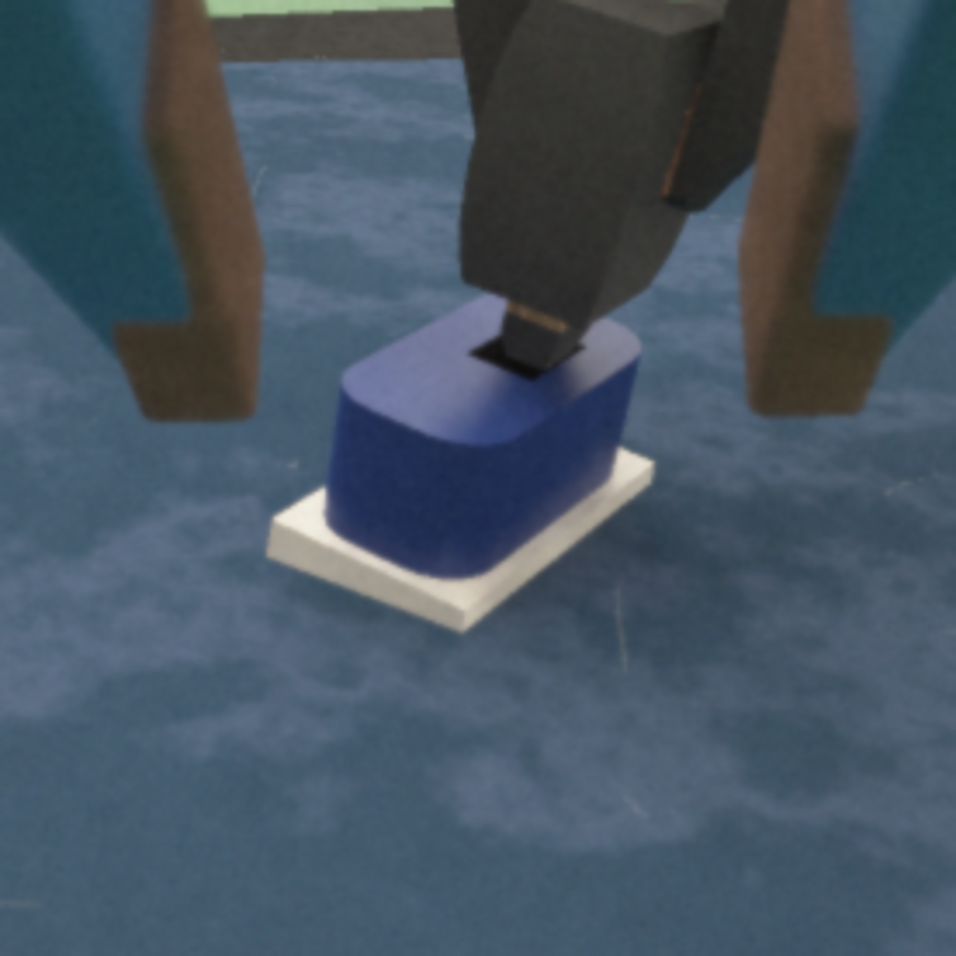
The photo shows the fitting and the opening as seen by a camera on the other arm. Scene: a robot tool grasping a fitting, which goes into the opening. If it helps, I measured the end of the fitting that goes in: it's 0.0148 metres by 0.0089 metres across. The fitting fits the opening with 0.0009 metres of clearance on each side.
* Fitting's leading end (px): [538, 354]
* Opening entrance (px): [527, 350]
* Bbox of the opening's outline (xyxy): [468, 322, 584, 379]
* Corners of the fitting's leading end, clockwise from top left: [506, 355], [533, 339], [570, 353], [544, 370]
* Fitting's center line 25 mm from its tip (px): [583, 196]
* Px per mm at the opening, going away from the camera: 2.8
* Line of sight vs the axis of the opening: 65.1°
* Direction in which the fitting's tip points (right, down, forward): [-0.24, 0.87, 0.42]
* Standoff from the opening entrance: 0.8 mm
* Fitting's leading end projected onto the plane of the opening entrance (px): [537, 359]
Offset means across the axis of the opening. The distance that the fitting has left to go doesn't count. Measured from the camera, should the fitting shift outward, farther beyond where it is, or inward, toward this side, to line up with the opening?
Outward
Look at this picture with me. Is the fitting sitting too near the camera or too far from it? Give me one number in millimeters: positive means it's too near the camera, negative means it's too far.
+2.4 mm
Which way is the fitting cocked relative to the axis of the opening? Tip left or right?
Left
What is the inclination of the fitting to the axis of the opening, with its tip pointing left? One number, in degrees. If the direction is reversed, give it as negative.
4.2
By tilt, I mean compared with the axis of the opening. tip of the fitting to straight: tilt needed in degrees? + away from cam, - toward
+4.8°
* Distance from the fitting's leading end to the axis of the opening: 3.0 mm
